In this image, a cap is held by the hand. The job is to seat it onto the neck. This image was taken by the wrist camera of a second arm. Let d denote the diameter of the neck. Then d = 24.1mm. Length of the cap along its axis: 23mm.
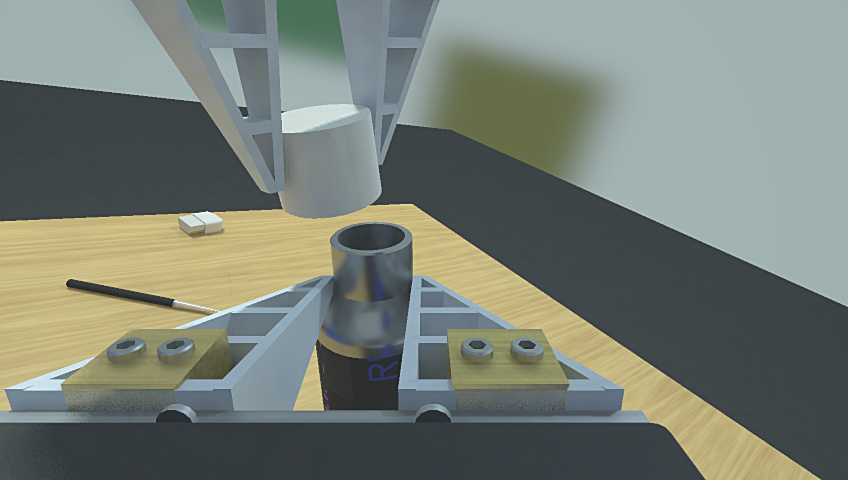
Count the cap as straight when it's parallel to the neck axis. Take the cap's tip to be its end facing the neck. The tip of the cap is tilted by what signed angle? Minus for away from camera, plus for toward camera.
-4.9°
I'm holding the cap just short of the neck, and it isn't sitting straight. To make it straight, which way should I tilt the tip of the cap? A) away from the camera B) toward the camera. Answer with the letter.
B
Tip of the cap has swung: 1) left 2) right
2
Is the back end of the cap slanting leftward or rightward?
It slants leftward.
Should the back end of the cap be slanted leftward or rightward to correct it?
It should be slanted rightward.
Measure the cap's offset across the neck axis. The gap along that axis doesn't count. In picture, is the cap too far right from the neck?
No
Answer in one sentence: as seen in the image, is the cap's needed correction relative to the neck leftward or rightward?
Its needed correction is rightward.
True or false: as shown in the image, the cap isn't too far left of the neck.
False
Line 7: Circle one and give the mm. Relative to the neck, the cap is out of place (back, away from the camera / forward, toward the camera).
Back, away from the camera, 3.6 mm
